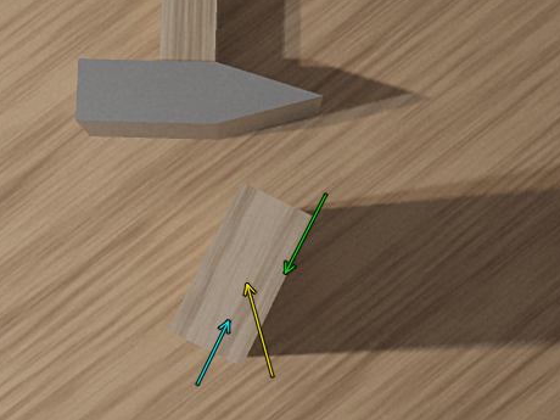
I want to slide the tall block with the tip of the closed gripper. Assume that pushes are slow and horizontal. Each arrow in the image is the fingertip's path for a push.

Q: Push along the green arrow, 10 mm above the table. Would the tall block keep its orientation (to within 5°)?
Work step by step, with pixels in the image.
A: The push goes from (325, 194) to (285, 272).
In the image, it goes mostly down.
The center of mass is at (244, 280). Projected to the push's height, it's at (246, 284).
The push's line passes right of the center of mass.
Pushing down, right of the center of mass, turns it clockwise.
Answer: No
